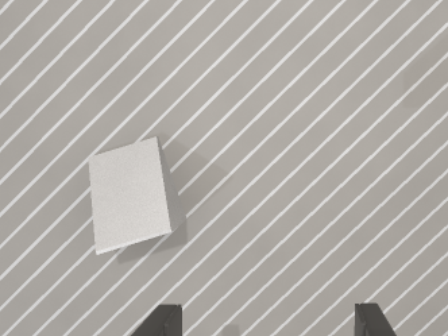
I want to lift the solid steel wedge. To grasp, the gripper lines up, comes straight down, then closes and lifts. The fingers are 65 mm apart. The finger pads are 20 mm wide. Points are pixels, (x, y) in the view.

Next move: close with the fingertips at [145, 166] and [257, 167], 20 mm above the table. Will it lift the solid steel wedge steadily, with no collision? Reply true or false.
false
